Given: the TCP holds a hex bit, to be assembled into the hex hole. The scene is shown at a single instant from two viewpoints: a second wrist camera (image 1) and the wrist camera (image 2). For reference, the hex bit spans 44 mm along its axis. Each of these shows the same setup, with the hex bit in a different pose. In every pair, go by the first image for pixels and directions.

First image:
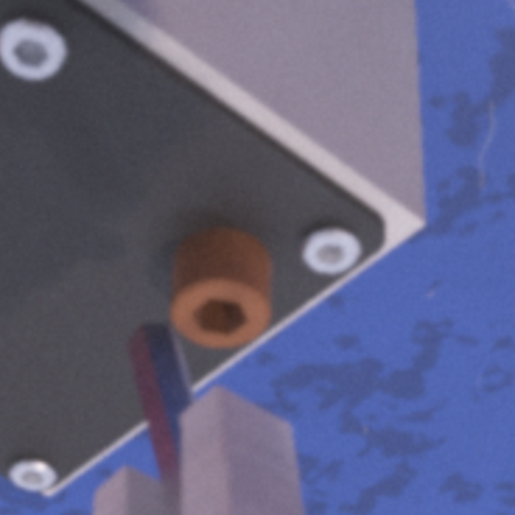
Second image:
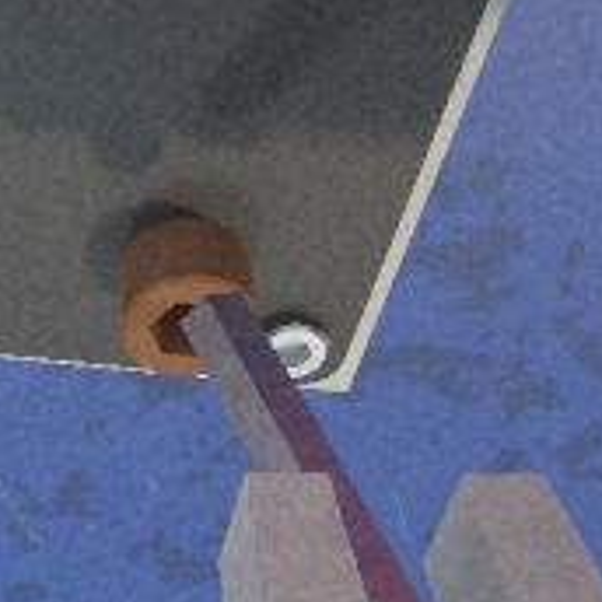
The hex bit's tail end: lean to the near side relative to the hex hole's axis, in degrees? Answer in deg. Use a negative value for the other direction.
14

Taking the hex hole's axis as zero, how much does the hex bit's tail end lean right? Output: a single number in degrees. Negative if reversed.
12

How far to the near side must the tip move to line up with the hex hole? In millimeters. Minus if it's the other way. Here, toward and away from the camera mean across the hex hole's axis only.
-5.0

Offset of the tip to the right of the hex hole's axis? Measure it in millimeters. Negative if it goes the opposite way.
-7.3

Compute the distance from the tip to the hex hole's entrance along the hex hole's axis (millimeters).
8.1 mm

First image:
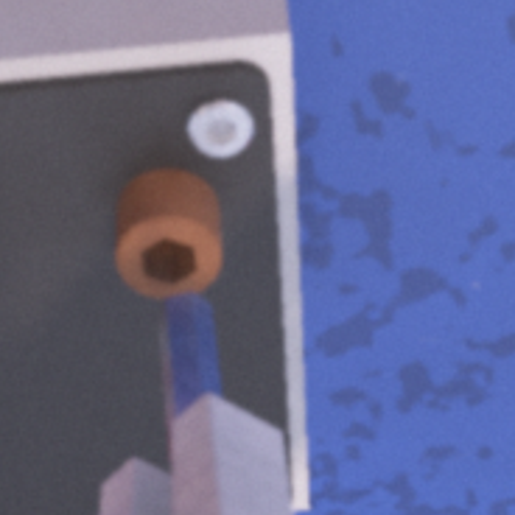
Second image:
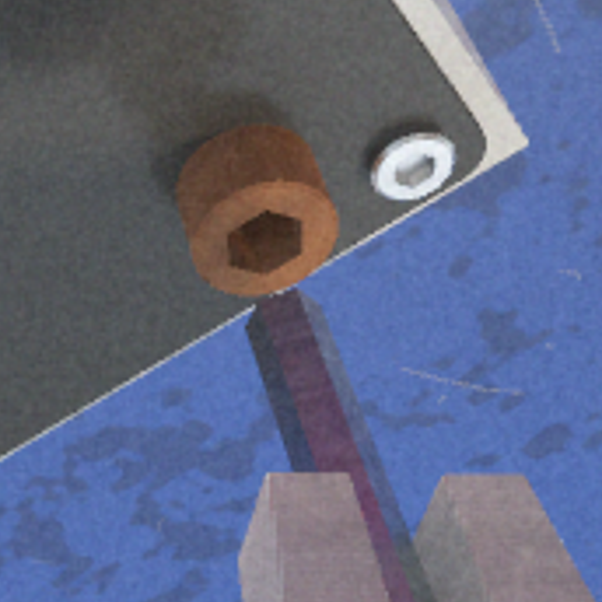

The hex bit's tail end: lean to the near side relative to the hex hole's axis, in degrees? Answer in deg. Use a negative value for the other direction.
1

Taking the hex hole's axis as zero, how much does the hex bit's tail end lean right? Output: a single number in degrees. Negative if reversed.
2

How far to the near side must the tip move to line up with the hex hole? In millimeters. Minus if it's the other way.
0.9

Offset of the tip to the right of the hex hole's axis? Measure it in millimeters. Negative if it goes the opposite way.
1.5

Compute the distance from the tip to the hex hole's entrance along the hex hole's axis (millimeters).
6.4 mm

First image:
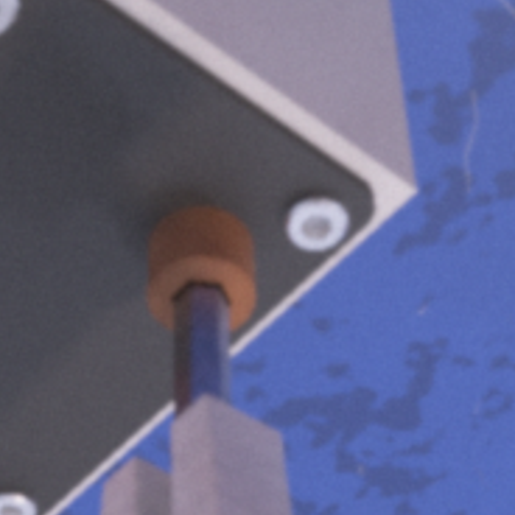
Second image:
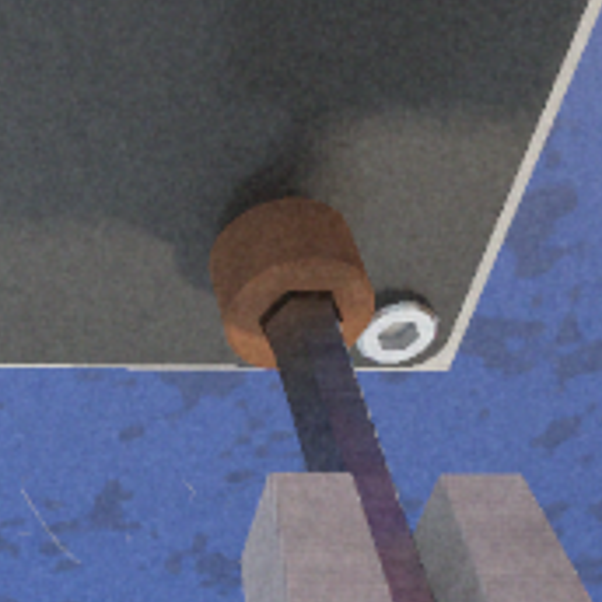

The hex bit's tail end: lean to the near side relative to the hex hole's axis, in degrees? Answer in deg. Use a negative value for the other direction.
0

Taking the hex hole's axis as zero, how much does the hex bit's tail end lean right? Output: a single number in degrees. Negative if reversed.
0

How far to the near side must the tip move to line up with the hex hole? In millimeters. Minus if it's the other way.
0.0

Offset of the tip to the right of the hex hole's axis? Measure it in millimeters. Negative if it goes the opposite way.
0.0

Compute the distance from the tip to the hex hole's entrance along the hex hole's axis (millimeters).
0.4 mm

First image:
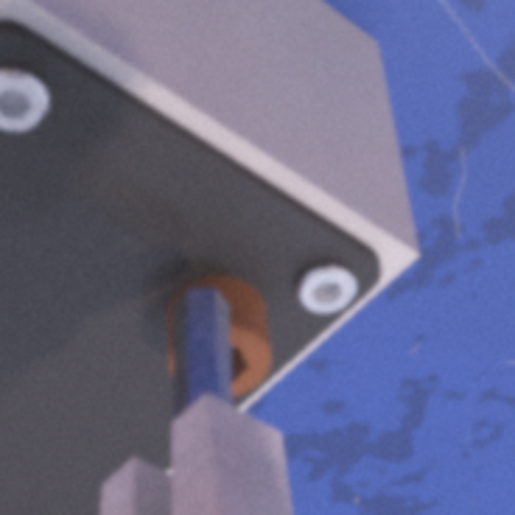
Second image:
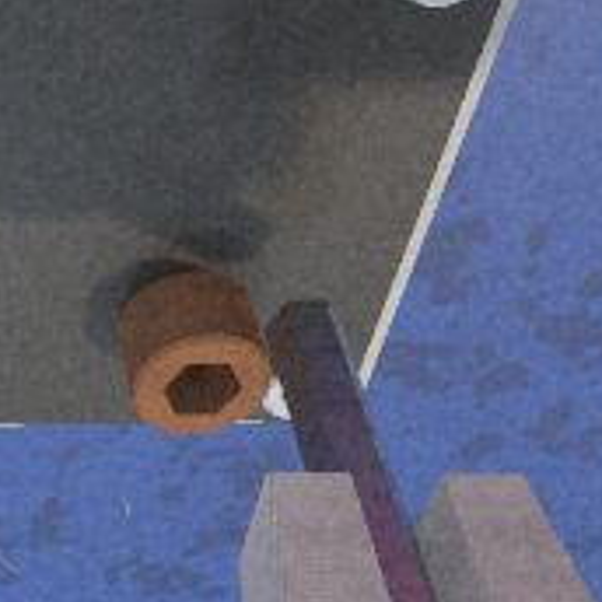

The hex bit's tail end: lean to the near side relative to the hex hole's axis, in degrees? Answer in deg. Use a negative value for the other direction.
0

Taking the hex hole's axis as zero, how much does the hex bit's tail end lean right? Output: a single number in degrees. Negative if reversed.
-2

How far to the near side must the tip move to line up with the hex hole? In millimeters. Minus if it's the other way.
-9.6

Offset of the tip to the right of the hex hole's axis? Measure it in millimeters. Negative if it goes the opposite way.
-1.5

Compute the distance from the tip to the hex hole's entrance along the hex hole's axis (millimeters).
0.2 mm
